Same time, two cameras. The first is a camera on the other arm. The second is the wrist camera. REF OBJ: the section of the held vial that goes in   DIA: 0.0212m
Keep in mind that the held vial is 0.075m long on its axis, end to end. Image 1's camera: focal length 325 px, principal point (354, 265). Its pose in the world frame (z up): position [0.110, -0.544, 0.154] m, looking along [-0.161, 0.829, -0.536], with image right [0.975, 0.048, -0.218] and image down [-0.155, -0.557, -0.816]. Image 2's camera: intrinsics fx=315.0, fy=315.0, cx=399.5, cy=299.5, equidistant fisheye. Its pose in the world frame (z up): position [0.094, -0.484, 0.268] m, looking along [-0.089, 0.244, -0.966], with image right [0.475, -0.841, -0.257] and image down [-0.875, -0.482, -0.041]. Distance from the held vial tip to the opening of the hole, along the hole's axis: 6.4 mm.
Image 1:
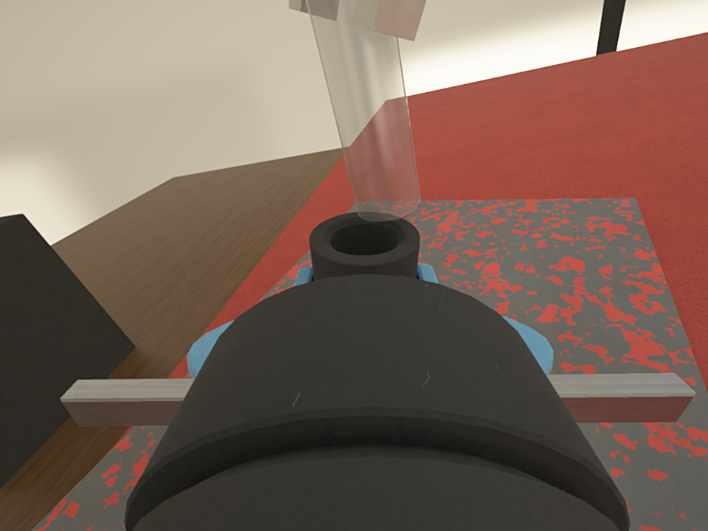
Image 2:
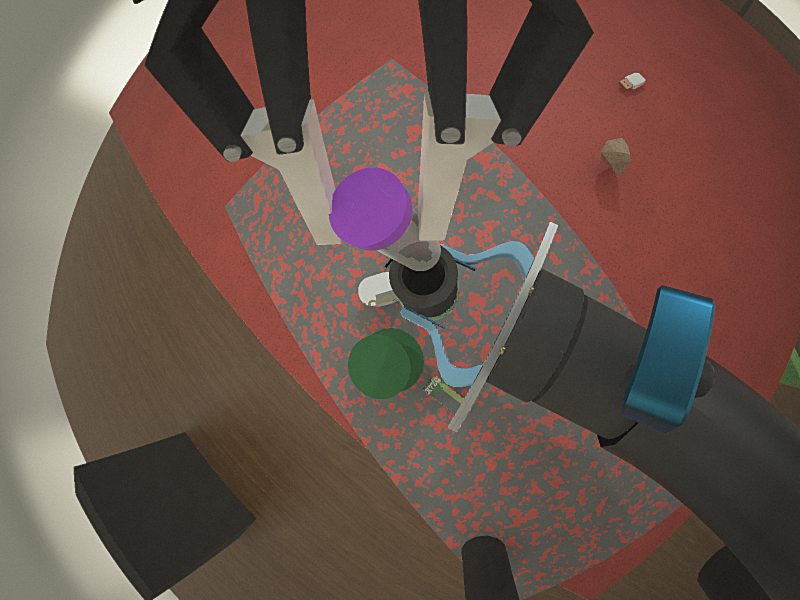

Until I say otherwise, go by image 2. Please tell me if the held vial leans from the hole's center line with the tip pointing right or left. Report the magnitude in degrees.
right, 9.3 deg
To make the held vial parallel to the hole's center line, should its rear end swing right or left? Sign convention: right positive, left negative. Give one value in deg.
9.3
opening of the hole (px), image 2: (423, 273)
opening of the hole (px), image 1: (364, 234)
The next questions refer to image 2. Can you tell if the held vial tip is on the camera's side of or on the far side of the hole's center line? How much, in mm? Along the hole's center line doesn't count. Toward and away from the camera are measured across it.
far side, 10 mm
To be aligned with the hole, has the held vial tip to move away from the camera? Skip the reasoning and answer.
no
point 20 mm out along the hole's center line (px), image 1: (363, 176)
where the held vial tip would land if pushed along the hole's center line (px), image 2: (422, 255)
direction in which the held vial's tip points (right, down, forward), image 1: [0.23, 0.83, 0.51]
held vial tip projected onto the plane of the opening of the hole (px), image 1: (389, 226)
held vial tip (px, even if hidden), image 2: (421, 251)
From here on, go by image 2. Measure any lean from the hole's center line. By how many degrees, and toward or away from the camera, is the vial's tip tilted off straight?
7.0 degrees, away from the camera.
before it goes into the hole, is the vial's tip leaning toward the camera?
no
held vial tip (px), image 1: (389, 209)
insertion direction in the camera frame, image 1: [0.03, 0.83, 0.56]
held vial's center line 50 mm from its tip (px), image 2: (391, 226)
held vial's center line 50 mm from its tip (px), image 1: (356, 34)
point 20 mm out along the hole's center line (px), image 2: (419, 261)
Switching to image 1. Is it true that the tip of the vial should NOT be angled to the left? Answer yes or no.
no
